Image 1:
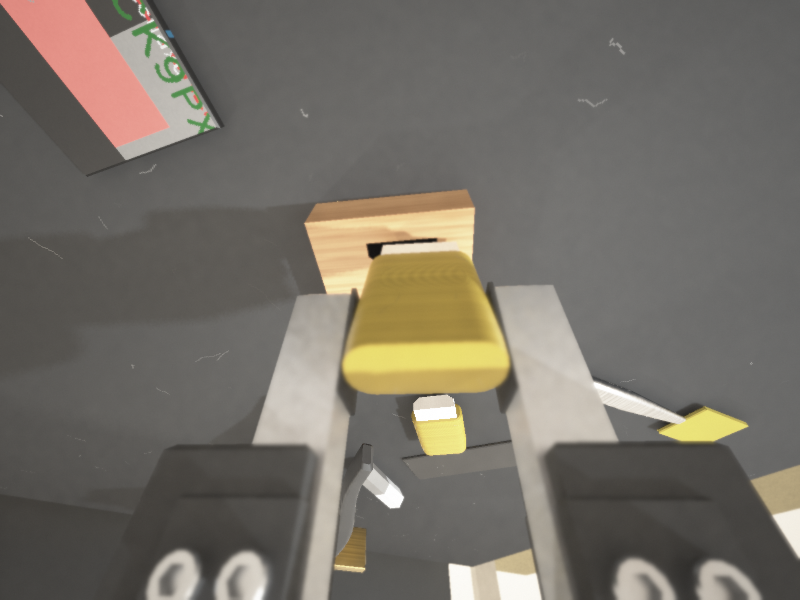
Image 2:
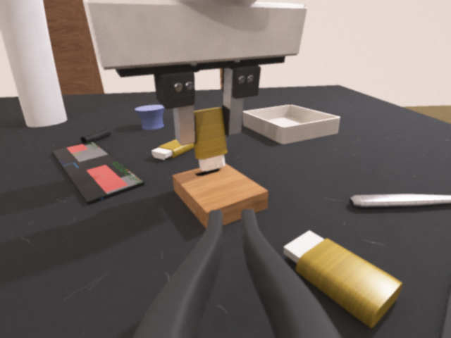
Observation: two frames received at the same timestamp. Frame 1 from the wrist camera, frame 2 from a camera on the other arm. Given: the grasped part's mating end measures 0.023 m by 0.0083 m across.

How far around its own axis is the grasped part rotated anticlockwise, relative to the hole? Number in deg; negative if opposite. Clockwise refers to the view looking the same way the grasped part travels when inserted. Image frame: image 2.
-1.6
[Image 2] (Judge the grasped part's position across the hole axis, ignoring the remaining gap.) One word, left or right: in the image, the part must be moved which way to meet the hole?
left
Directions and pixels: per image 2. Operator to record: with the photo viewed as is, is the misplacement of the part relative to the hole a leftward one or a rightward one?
Rightward
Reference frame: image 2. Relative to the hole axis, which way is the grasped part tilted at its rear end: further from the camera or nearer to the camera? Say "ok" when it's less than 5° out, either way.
Further
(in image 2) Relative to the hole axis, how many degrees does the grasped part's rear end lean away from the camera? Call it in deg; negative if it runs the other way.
7.3
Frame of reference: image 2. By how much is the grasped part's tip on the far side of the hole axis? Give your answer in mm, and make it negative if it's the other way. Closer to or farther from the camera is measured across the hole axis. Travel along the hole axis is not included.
2
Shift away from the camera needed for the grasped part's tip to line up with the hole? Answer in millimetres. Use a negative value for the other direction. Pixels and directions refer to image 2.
-2
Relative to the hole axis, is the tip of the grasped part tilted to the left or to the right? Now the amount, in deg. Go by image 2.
3.9° right
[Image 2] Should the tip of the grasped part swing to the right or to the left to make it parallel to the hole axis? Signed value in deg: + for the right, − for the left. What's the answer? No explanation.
-3.9
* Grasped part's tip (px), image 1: (419, 255)
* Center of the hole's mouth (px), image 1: (402, 252)
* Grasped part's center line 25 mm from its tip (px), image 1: (421, 293)
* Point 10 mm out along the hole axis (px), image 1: (402, 268)
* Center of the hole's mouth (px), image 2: (208, 172)
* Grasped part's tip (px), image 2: (213, 167)
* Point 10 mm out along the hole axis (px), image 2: (207, 162)
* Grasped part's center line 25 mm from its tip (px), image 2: (209, 141)
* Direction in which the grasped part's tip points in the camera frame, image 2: [0.12, 0.95, 0.30]
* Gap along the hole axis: 3 mm
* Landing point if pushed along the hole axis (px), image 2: (213, 170)
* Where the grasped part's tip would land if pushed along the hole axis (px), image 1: (419, 250)
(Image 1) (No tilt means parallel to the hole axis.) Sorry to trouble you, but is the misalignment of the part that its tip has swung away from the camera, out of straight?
Yes
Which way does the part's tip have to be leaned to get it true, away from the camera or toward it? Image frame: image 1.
Toward
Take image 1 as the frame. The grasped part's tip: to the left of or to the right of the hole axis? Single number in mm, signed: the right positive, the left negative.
6
